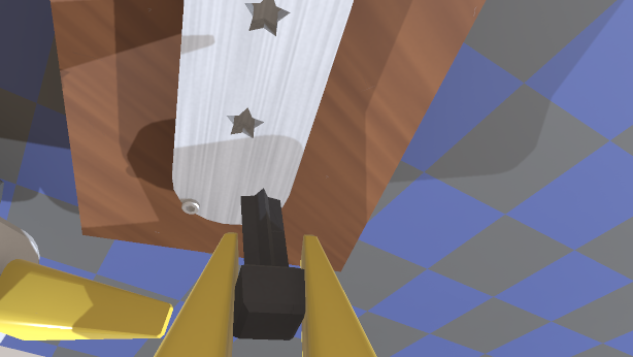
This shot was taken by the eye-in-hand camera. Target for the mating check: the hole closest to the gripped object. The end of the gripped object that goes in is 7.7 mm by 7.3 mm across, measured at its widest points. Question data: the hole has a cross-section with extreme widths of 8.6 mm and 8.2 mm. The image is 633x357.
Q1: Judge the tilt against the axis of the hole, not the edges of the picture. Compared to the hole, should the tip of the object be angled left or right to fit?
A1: Right.
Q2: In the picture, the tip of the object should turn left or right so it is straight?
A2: right
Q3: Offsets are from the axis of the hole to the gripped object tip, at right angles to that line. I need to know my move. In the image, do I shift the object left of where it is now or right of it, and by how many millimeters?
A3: Left of it, 4.2 mm
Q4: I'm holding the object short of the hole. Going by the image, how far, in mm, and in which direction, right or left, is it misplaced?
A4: 4.2 mm, right
